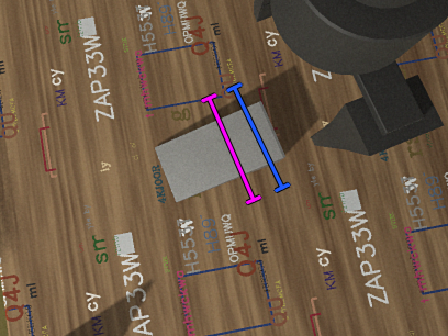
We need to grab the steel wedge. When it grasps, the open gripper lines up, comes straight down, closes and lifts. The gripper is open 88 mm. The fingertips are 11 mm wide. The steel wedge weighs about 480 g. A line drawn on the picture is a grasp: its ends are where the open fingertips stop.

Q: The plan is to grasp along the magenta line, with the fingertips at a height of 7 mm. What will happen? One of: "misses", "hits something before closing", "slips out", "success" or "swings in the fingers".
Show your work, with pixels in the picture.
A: Open fingertips: (209, 98) and (253, 199)
Way in: clear.
The fingers overlap it by 13 mm from their tips.
Width at the pads: 46 mm
Once gripped, the pads press on it head-on.
Weight: about 480 g
Center of mass: (231, 147), 0 mm horizontally from the middle of where it's gripped
The pads can hold that.
Answer: success
